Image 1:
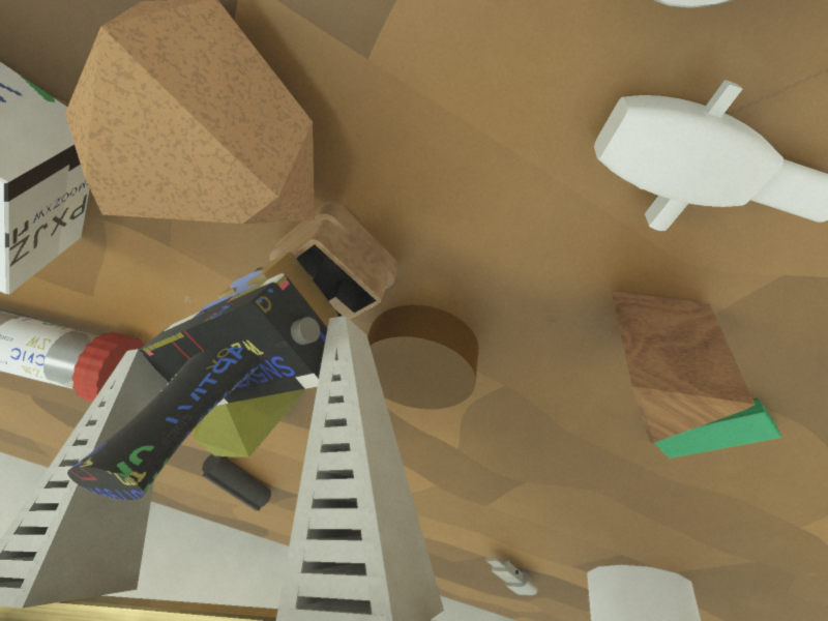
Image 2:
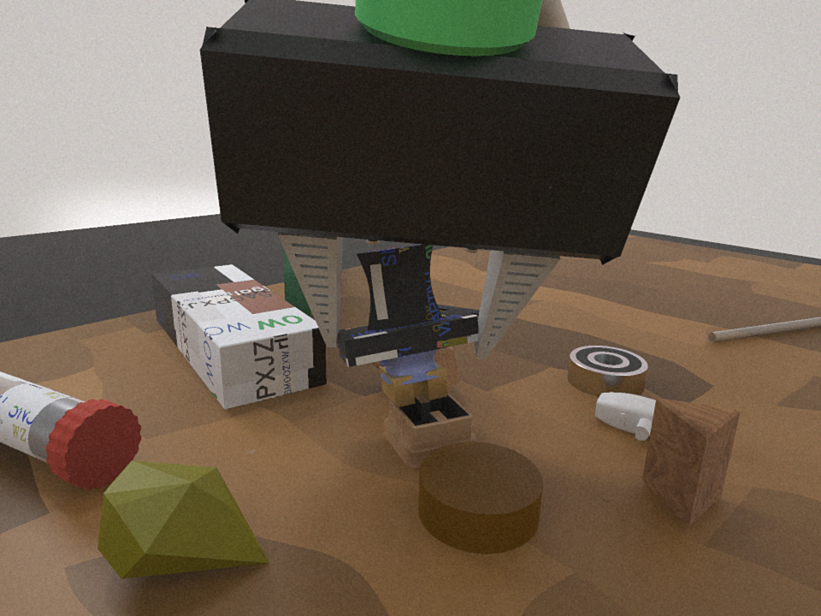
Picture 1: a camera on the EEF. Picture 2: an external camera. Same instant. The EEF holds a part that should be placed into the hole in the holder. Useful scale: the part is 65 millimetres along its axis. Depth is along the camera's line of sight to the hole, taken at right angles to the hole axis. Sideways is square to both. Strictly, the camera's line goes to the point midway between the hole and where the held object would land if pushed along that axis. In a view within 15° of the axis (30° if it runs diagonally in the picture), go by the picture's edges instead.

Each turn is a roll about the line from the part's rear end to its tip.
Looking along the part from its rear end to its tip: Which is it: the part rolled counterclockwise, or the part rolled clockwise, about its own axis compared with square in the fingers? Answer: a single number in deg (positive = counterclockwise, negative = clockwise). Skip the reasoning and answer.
15

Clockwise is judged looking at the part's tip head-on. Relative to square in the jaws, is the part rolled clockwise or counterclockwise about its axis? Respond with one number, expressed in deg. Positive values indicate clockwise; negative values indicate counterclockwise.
15
